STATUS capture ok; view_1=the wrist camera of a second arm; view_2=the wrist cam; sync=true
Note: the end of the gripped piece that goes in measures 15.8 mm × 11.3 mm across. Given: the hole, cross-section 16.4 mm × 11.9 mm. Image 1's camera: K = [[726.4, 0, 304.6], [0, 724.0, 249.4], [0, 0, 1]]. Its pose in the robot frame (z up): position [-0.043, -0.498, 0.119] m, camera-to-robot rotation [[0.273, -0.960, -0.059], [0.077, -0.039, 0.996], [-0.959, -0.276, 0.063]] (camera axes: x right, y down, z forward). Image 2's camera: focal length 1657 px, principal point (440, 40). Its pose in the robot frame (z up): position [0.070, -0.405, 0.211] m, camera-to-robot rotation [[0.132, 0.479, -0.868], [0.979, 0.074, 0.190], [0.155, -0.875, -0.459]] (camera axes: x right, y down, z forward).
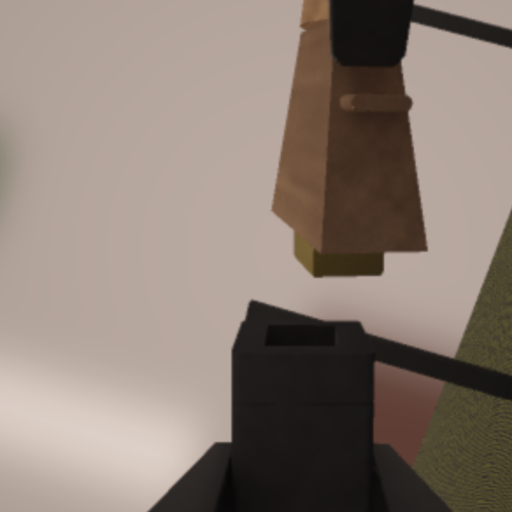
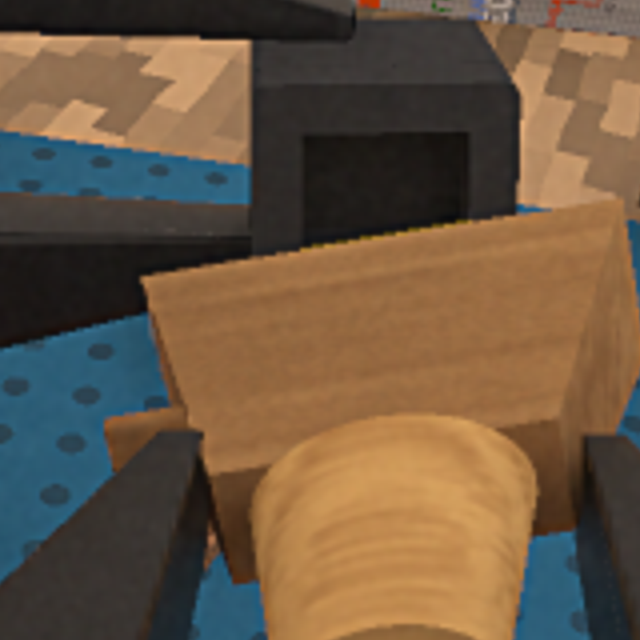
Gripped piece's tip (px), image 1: (336, 266)
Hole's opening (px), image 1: (302, 335)
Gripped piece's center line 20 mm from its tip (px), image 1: (339, 144)
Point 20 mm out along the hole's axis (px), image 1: (302, 215)
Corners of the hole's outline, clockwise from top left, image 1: (267, 325), (334, 325), (341, 346), (264, 346)
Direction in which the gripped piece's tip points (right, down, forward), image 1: [-0.02, 0.98, 0.19]
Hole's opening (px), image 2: (386, 191)
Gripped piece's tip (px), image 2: (396, 289)
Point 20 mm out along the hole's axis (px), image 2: (405, 265)
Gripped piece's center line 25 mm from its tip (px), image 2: (394, 414)
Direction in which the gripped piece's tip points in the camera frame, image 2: [-0.02, -0.24, 0.97]
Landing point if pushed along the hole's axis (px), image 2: (386, 245)
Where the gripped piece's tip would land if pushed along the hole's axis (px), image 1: (335, 335)

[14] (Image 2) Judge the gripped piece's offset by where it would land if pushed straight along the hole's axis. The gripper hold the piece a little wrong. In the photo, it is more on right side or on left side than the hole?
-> Left side

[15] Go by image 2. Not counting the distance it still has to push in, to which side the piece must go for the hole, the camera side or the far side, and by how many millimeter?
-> To the camera side, 5 mm.

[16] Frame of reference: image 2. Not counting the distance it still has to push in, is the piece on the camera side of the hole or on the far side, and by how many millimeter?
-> On the far side, 5 mm.

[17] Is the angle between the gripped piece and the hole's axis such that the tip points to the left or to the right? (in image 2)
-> Right

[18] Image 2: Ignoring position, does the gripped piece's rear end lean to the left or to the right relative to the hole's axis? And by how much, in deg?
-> 5 degrees left

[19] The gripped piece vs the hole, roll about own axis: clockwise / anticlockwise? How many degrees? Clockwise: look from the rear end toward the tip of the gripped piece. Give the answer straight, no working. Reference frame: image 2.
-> 11 degrees anticlockwise

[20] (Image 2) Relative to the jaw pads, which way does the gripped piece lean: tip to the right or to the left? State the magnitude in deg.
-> 0 degrees

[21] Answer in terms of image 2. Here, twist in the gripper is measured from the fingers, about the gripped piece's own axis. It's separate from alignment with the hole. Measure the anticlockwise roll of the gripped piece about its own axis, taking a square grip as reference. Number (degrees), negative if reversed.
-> 11

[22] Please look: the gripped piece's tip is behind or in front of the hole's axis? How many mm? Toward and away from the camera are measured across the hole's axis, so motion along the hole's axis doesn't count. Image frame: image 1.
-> 0 mm

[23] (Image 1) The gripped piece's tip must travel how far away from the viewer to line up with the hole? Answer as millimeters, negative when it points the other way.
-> 0

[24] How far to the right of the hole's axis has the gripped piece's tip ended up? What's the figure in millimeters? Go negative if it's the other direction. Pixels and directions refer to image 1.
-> 6

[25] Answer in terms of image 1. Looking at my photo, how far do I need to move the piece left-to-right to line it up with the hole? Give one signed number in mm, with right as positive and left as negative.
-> -6 mm
